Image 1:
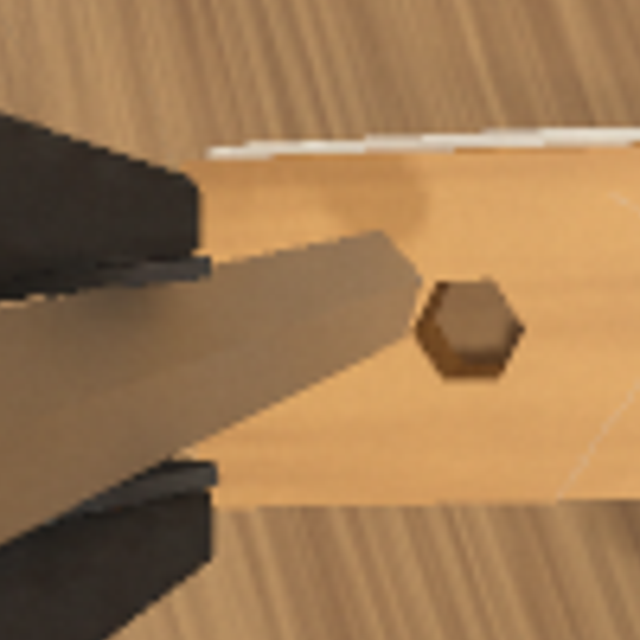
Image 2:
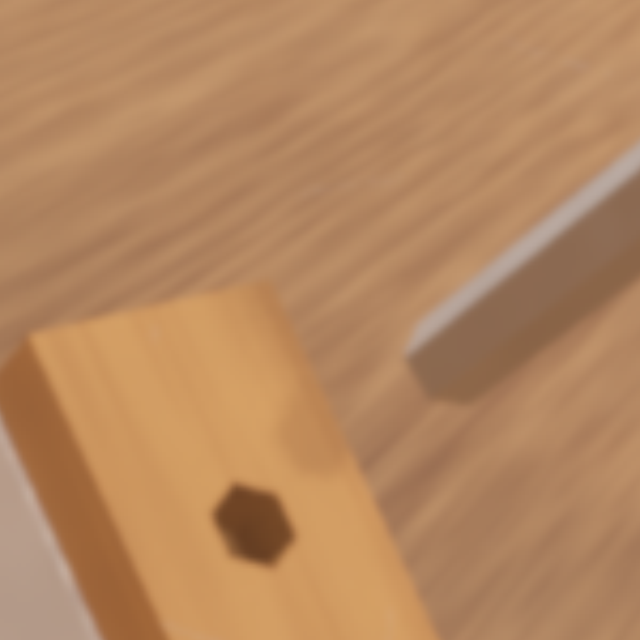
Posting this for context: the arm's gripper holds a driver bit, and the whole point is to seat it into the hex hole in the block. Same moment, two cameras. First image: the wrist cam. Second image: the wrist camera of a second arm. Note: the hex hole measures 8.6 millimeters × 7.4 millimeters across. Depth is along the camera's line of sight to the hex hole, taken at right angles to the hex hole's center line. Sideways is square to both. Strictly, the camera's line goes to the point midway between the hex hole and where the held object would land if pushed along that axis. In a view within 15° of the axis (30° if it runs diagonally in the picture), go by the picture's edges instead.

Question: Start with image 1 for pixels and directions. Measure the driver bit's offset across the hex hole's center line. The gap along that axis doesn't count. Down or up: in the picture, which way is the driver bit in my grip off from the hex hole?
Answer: up

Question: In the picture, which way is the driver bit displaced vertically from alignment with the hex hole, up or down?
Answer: Up

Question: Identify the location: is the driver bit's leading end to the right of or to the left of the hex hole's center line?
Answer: left

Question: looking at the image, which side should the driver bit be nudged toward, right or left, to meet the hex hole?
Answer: right

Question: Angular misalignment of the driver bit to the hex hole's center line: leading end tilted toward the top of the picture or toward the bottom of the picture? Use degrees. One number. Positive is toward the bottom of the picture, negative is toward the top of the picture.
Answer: 2

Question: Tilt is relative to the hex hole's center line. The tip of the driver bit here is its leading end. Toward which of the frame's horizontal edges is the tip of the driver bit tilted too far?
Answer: Toward the bottom edge

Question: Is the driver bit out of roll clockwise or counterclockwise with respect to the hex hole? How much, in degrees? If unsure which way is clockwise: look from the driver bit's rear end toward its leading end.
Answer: counterclockwise, 10°

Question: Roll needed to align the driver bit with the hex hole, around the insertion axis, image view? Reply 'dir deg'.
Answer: cw 10

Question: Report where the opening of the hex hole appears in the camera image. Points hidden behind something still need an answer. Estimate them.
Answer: [468, 330]

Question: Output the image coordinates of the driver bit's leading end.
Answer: [364, 290]

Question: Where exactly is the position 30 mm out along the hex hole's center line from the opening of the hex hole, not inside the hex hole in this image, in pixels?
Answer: [388, 390]

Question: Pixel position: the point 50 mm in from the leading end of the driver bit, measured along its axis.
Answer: [127, 371]

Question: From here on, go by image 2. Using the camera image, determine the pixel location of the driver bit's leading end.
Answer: [441, 367]

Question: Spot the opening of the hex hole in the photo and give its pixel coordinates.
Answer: [254, 525]

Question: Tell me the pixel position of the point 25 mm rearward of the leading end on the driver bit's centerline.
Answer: [617, 228]

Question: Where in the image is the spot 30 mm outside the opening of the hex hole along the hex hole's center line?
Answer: [420, 383]

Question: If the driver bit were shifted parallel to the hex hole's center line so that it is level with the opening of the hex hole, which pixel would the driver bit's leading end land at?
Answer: [296, 490]

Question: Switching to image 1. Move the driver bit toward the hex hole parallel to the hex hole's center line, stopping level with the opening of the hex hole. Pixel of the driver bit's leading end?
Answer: [438, 254]

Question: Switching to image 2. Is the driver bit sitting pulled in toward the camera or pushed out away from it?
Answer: Pushed out away from the camera, 6.0 mm.

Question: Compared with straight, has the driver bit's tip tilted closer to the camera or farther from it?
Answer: Closer to the camera.

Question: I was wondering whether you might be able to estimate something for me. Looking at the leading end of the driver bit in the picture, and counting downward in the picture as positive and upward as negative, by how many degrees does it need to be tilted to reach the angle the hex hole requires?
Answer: +2°

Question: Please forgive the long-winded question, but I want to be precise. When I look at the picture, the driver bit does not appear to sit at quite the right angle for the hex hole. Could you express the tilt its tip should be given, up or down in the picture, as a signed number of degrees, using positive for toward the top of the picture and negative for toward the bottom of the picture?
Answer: -2°
